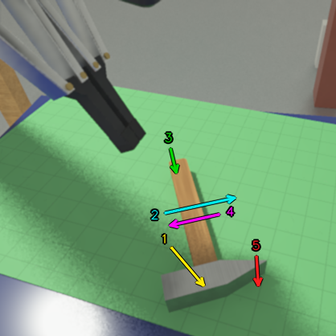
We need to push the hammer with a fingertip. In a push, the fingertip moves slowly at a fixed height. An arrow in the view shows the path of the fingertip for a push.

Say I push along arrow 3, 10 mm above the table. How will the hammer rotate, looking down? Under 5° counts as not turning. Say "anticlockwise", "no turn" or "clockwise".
no turn
